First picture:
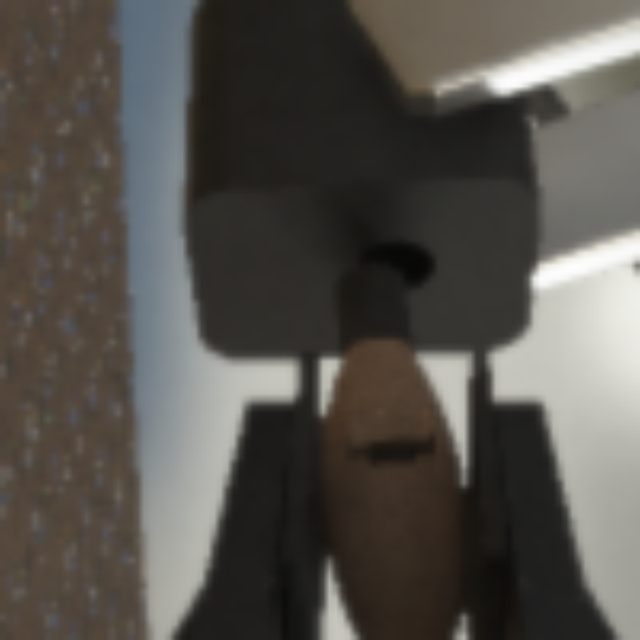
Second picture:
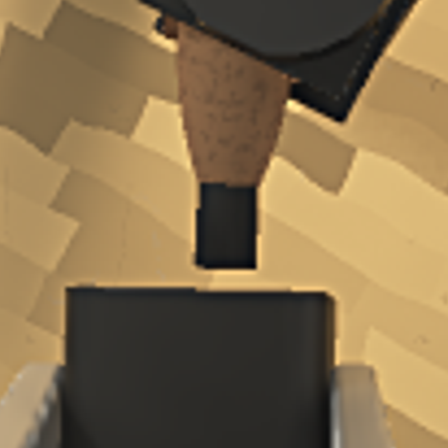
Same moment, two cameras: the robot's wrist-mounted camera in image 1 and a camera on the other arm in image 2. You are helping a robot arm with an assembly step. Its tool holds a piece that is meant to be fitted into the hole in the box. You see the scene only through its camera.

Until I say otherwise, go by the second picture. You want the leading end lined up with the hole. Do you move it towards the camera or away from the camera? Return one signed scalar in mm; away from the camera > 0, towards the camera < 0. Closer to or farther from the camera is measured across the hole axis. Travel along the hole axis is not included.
-2
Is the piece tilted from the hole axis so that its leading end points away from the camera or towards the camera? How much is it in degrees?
2° away
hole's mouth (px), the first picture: (396, 267)
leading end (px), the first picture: (369, 286)
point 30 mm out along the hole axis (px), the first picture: (416, 570)
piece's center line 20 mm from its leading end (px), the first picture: (390, 480)
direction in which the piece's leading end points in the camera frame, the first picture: [-0.10, -0.83, 0.54]
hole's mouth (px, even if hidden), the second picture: (216, 292)
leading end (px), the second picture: (225, 269)
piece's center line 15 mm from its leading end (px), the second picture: (232, 115)
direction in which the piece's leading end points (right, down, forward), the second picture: [-0.04, 1.00, -0.08]
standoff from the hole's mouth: 2 mm
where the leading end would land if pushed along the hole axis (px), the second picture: (224, 293)
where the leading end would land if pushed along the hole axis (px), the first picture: (368, 265)
